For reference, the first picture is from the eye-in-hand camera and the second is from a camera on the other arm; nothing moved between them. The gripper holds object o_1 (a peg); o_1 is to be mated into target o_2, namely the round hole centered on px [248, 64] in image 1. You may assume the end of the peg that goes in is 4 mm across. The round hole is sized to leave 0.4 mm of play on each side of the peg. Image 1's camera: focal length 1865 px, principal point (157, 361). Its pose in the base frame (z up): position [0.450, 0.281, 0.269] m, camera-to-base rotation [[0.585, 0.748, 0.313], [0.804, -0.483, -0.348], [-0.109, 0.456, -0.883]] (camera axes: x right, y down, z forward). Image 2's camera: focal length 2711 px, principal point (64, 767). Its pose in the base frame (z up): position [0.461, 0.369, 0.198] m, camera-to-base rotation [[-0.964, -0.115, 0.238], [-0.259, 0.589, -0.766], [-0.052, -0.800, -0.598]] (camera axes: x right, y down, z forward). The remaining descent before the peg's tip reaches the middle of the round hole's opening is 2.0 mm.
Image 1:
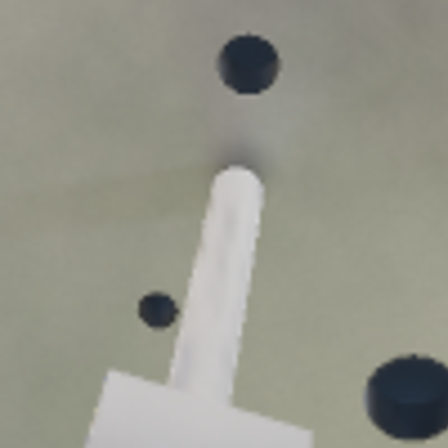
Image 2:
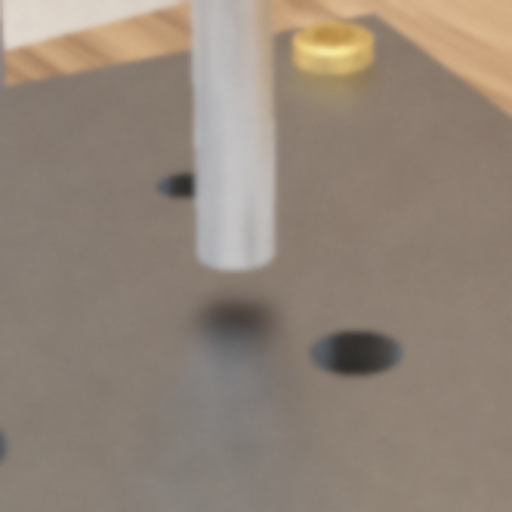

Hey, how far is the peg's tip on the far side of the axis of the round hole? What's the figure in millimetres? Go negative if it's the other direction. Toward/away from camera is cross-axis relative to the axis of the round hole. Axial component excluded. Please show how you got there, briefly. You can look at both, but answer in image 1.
Image 1: tip at (237, 192), round hole at (248, 64)
Image 2: tip at (236, 253), round hole at (356, 352)
Let g be the gap along the axis, d the offset away from image 1's camera, and s the offset to the right in image 1
s ≈ 1.1 mm
In image 1 it looks 9.7 mm out along the axis: 0.32 g + 0.95 d - 0.01 s = 9.7
In image 2 it looks 5.2 mm out along the axis: 0.88 g + 0.39 d - 0.27 s = 5.2
Solving: g = 2.0 mm, d = 9.5 mm
Final answer: 9.5
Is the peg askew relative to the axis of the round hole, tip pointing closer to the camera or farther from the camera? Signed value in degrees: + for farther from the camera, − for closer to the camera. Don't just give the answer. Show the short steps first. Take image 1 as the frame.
Tip at (237, 192)
30 mm back along its center line: (203, 370)
If it were straight, that would be at (203, 370)
The difference has a component of 0.0 px closer to the camera
At about 13.98 px/mm, that's 0.0 / 13.98 = 0.0 mm
Its tail end leans asin(0.0 / 30) = 0° that way
Final answer: 0
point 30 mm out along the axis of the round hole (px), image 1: (216, 217)
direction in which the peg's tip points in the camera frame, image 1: [0.11, -0.46, 0.88]
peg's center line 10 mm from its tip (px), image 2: (233, 71)
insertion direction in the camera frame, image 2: [0.05, 0.80, 0.60]
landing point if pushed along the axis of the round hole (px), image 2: (236, 287)
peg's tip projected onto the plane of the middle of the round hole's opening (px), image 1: (239, 182)
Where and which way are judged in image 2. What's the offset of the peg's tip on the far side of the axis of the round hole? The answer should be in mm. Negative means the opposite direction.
7.4
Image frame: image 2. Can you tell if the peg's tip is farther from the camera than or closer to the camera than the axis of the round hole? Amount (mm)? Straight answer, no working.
farther, 7.4 mm
